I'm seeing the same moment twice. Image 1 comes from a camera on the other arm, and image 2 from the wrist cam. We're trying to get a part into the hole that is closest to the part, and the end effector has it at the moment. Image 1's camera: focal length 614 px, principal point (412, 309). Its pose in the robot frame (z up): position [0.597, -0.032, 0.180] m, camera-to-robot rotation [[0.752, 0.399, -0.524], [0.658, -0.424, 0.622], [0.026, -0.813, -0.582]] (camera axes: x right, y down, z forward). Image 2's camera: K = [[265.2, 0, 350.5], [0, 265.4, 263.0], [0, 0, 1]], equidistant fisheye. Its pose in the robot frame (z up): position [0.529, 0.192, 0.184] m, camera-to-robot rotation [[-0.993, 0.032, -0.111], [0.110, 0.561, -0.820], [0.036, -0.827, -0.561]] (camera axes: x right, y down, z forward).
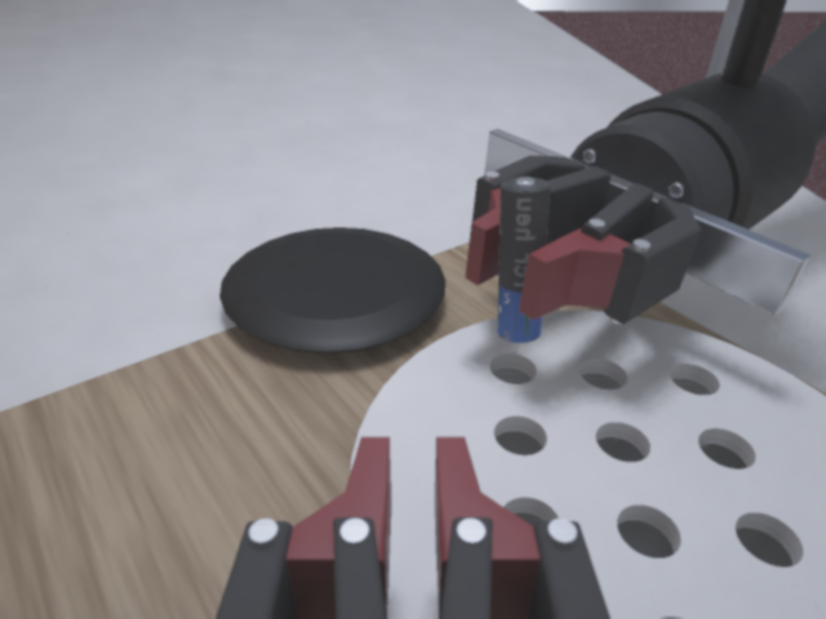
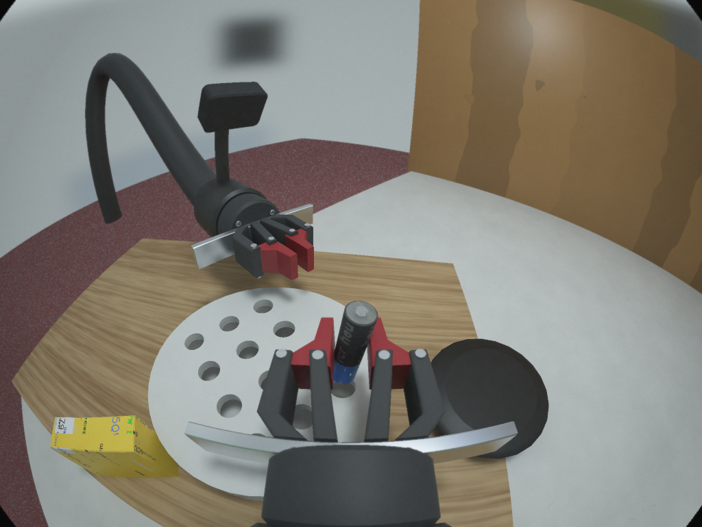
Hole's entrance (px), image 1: (513, 368)
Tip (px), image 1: (519, 332)
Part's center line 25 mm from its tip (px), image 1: (522, 262)
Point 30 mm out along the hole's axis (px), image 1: (524, 296)
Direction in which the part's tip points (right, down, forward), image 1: [0.04, 0.88, 0.47]
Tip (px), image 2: (342, 372)
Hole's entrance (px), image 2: (342, 386)
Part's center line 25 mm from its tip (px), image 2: (350, 347)
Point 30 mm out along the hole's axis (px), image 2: (343, 357)
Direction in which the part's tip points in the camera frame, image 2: [-0.18, 0.79, 0.58]
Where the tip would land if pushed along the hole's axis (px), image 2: (342, 386)
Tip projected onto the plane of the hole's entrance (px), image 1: (513, 368)
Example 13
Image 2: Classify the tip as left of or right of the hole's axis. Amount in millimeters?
0.1 mm left
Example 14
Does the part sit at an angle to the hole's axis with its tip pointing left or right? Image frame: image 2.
Left
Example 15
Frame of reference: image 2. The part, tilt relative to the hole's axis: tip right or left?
Left
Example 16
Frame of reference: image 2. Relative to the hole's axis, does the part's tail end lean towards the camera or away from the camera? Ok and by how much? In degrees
2.0° towards
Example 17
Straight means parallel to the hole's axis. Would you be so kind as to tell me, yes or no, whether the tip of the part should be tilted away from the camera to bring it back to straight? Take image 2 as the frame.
No
